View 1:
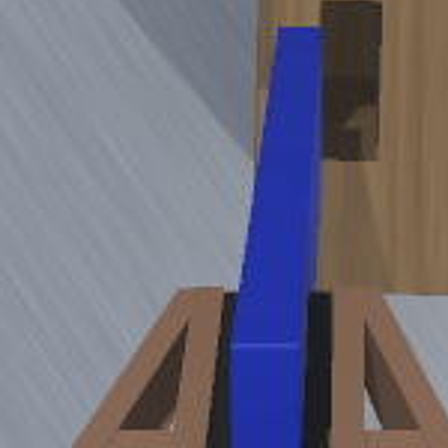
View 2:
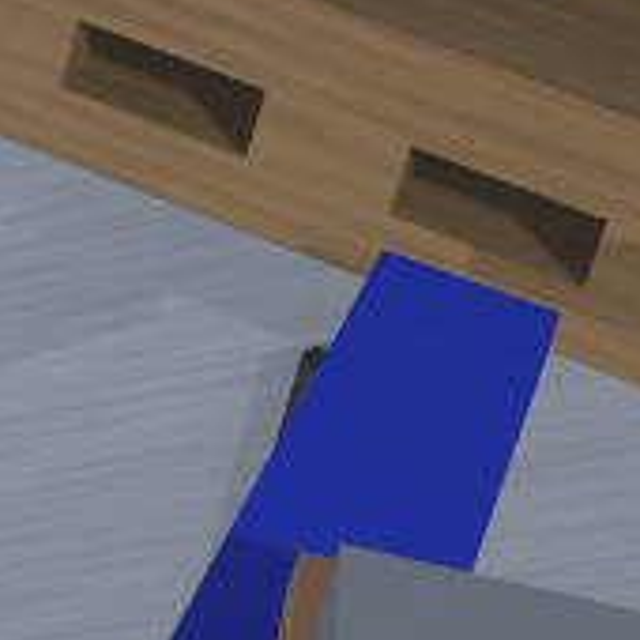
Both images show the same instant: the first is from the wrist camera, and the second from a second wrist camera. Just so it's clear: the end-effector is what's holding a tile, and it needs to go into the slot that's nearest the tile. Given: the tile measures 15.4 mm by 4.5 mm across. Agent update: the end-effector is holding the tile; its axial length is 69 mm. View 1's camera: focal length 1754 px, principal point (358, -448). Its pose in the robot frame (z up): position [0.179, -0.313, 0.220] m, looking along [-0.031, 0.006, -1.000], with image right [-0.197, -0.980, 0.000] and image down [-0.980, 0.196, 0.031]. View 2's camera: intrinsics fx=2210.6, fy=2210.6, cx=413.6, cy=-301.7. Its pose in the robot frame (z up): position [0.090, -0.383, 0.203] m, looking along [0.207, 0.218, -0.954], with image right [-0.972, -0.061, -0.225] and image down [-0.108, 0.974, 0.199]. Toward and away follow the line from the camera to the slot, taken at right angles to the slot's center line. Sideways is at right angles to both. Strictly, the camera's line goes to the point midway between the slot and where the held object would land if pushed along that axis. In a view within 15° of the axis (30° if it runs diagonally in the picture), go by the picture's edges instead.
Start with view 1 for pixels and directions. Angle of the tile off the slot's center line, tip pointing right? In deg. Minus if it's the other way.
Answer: 0

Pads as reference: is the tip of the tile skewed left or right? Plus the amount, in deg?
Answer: 0 deg

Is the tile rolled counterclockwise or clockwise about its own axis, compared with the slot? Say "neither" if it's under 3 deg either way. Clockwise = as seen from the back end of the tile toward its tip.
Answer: neither

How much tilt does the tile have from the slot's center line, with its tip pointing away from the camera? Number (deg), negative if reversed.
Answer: 0

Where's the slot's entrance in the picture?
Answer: (349, 80)

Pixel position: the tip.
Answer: (300, 99)

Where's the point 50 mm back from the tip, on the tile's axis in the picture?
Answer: (278, 323)

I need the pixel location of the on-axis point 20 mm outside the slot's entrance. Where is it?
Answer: (348, 149)

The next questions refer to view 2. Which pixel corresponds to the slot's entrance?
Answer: (497, 217)

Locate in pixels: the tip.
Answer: (464, 303)

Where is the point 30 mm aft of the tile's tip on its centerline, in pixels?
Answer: (376, 502)

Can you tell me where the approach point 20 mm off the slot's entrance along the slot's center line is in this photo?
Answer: (447, 328)

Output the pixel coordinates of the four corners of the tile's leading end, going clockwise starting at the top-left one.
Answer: (383, 247), (561, 311), (546, 359), (370, 295)

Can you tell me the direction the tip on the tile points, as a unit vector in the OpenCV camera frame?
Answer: [0.23, -0.20, 0.95]

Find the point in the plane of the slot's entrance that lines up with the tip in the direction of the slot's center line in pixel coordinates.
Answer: (479, 269)

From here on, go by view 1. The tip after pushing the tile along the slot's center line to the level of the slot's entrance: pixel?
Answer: (302, 79)
